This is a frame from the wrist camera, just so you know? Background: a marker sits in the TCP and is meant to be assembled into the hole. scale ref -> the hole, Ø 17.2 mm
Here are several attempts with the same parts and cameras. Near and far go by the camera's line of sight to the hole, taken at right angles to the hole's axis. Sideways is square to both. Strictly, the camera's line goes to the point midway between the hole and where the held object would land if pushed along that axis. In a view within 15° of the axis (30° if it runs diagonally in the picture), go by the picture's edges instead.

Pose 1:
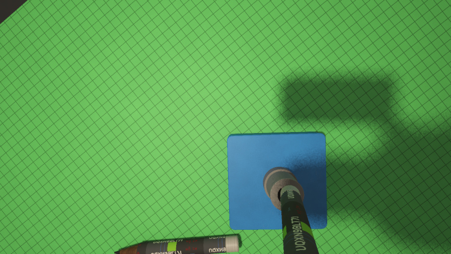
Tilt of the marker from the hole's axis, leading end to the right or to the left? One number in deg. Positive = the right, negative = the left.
10
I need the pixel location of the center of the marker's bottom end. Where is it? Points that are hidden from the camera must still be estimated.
[290, 194]
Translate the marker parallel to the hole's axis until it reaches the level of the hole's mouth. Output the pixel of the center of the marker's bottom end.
[289, 193]

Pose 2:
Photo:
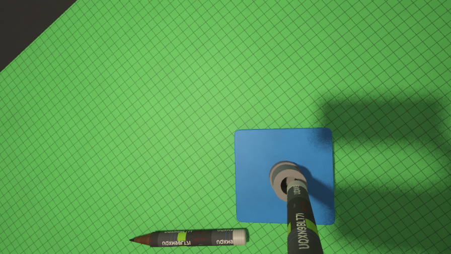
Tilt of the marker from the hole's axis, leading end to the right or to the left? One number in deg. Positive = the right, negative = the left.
8
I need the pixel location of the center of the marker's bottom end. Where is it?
[296, 189]
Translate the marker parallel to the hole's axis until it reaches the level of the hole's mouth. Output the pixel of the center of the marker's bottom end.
[295, 187]

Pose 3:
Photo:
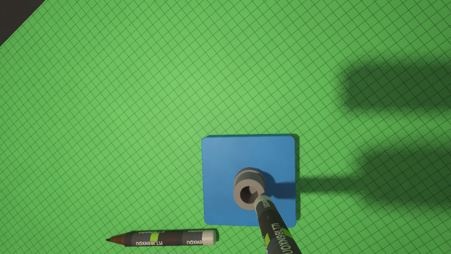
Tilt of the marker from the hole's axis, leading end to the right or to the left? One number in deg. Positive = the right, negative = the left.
-5
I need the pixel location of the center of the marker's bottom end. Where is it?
[263, 204]
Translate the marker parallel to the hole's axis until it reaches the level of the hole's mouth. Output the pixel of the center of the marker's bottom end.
[263, 199]

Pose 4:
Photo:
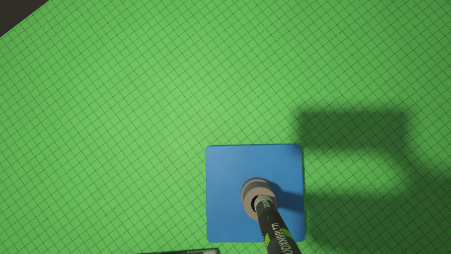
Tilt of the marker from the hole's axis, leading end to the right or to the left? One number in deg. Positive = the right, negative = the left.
0
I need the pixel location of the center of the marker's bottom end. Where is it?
[263, 204]
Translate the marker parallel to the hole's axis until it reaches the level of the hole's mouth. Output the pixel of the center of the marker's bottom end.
[263, 204]

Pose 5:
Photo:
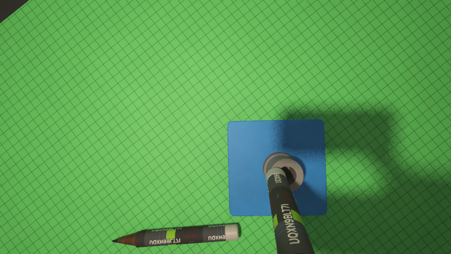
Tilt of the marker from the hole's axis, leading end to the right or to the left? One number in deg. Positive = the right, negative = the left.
5
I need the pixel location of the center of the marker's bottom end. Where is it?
[275, 176]
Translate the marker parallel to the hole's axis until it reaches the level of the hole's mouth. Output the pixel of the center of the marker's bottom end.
[275, 175]

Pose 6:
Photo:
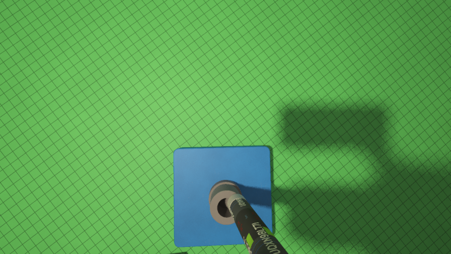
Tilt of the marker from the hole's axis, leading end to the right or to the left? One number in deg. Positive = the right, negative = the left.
-6
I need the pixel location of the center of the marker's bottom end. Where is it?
[236, 202]
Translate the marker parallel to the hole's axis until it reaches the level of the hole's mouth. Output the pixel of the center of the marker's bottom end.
[236, 202]

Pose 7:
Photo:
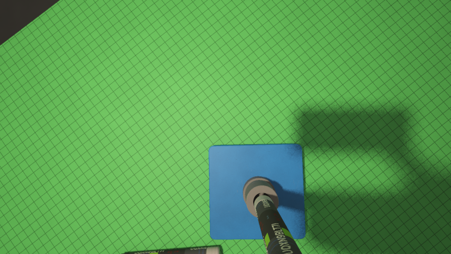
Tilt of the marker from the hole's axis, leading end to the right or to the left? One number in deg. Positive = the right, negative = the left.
0
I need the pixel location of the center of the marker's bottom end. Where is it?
[263, 204]
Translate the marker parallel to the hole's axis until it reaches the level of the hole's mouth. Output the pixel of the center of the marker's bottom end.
[262, 202]
